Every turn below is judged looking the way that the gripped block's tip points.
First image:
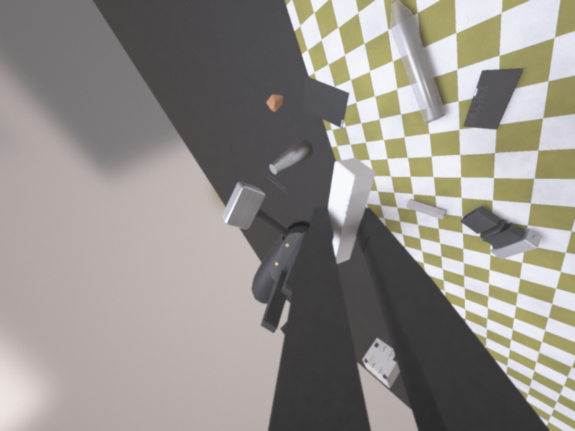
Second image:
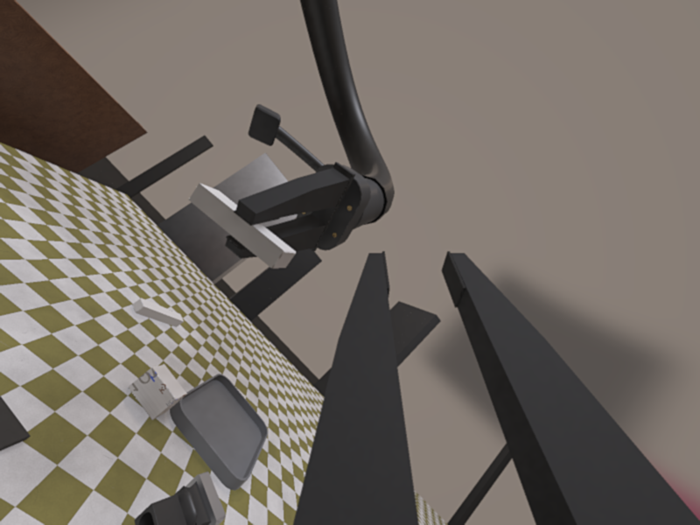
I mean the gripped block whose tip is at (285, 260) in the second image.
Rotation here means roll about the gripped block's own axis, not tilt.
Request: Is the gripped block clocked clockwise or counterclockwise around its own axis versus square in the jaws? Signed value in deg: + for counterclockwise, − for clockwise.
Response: 23
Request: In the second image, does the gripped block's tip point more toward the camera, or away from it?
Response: toward
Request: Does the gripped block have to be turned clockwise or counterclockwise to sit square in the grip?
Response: clockwise
